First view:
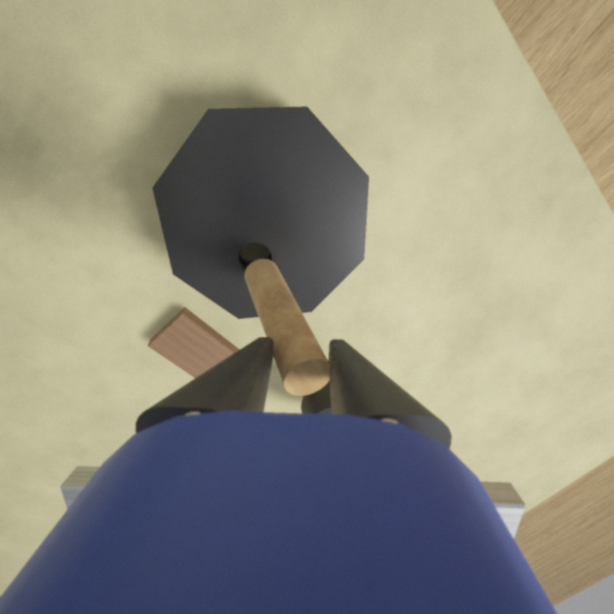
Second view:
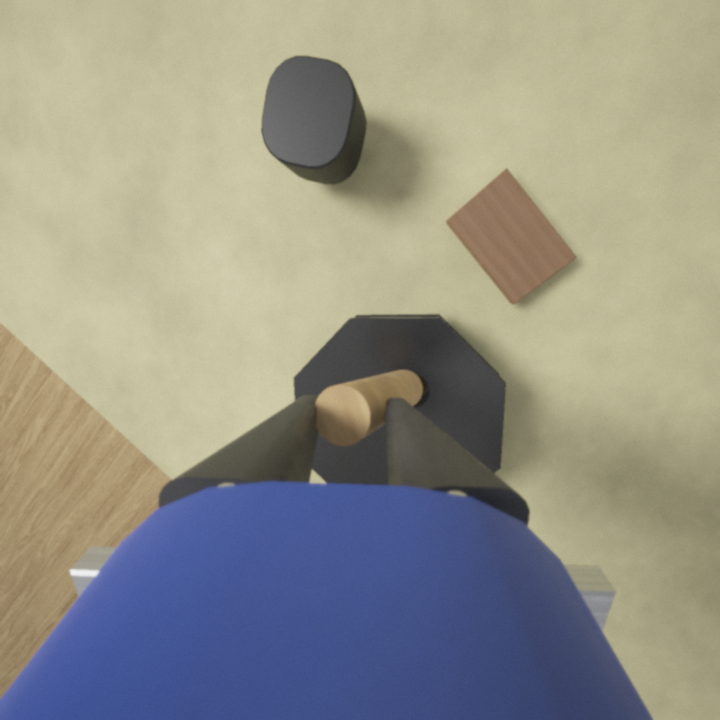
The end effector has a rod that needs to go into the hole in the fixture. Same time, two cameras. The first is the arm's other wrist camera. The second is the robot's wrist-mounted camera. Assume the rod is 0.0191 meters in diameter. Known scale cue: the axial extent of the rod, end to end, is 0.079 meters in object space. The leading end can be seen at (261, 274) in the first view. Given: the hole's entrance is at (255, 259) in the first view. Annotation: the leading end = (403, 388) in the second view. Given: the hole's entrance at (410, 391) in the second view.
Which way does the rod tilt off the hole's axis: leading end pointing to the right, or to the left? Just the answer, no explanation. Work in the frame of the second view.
right

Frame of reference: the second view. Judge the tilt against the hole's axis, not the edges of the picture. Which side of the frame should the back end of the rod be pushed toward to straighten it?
Right

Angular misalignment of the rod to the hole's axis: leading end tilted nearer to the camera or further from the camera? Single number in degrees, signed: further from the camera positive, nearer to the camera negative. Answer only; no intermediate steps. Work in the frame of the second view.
+7

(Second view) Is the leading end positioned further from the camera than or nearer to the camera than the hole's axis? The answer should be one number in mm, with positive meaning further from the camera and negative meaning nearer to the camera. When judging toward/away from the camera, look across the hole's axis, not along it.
-4.1

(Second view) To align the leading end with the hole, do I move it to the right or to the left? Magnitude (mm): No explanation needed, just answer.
right, 3.9 mm

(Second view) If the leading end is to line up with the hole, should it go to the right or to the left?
right
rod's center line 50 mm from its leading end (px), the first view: (286, 329)
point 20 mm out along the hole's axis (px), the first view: (255, 271)
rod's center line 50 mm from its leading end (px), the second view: (371, 402)
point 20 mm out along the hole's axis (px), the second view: (408, 402)
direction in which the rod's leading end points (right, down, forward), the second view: [0.36, -0.05, 0.93]
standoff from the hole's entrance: 13.0 mm
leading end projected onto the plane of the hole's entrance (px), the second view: (405, 382)
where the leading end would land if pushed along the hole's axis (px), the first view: (261, 266)

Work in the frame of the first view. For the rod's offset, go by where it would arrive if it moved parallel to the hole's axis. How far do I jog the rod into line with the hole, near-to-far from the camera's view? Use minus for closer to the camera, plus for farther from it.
-4.7 mm

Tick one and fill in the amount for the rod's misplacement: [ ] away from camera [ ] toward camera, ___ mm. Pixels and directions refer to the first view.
Away from camera, 4.7 mm
